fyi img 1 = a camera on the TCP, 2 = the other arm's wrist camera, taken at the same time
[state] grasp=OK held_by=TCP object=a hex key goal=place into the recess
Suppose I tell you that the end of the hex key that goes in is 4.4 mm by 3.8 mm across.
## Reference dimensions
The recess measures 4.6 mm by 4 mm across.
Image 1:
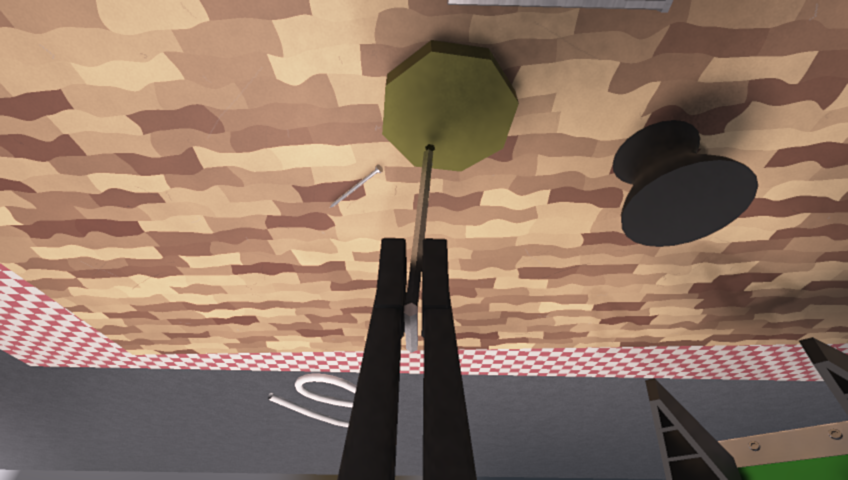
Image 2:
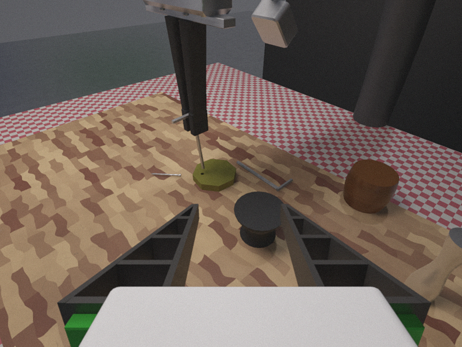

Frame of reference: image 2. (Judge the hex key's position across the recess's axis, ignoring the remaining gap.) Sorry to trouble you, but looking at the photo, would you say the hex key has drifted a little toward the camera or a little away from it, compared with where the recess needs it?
away

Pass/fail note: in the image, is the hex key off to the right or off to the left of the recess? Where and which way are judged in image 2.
Off to the right

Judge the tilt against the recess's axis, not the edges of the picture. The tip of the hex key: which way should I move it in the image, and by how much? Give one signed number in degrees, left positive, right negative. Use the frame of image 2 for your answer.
4°

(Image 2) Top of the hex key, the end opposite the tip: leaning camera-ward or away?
Away

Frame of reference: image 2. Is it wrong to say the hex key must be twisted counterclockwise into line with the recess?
No

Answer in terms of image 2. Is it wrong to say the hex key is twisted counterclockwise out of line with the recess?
Yes

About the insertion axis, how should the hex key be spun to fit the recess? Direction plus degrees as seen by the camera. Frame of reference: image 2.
CCW 15°
